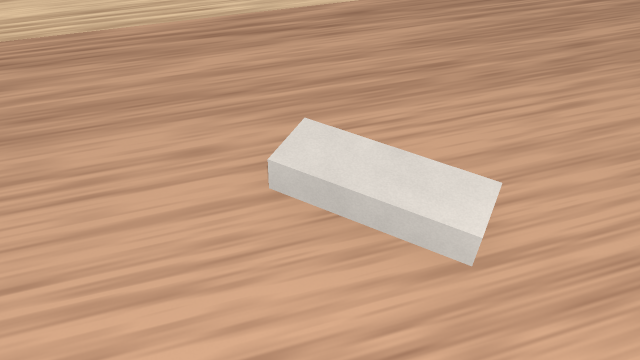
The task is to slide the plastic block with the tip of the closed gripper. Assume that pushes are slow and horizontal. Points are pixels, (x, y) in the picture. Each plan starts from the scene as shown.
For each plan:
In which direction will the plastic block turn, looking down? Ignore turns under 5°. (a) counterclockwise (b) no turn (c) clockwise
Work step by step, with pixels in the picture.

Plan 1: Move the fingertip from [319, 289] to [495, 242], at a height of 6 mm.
Center of mass: [381, 185]
Looking along the push, its line passes 35 mm right of the center of mass.
Pushing on the right turns it counterclockwise.
Answer: a

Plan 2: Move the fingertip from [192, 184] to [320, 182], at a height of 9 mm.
Center of mass: [381, 185]
The line of the push goes through the center of mass.
The fingertip meets that side 60° from head-on, so it slides along it, and the force ends up left of the center of mass.
That turns it clockwise.
Answer: c

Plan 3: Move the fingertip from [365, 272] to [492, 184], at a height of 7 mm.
Center of mass: [381, 185]
Looking along the push, its line passes 25 mm right of the center of mass.
Pushing on the right turns it counterclockwise.
Answer: a
